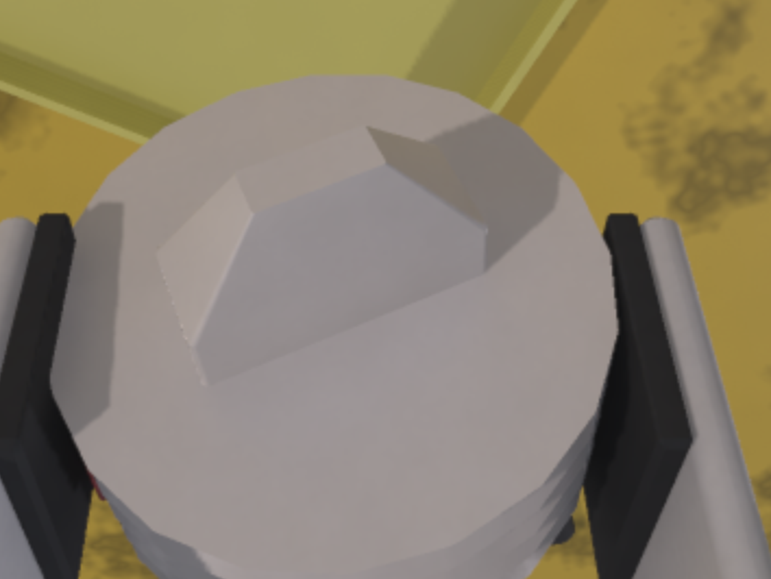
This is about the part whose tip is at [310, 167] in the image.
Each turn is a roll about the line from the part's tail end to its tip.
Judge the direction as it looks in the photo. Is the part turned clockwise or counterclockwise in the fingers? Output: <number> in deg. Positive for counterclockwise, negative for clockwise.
22
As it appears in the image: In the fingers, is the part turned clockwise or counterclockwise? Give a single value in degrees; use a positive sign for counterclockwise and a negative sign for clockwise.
22
